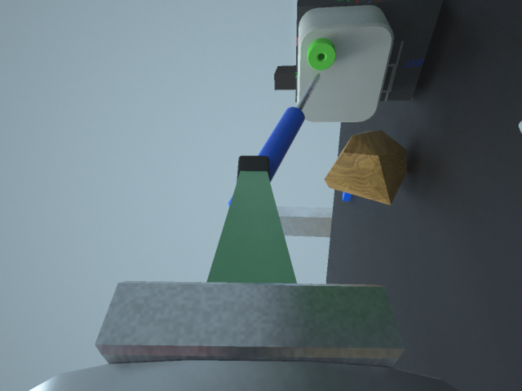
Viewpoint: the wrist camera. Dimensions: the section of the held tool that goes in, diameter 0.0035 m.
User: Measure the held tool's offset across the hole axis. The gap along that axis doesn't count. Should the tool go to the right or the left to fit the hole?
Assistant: It should go to the right.
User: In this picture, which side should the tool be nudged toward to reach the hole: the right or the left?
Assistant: It should be nudged toward the right.
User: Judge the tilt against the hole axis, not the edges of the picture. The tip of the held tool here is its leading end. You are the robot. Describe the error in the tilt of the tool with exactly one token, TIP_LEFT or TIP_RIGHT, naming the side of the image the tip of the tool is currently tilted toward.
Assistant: TIP_RIGHT
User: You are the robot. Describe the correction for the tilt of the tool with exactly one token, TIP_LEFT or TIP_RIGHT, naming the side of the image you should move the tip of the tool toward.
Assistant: TIP_LEFT
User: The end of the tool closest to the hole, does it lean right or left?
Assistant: It leans right.
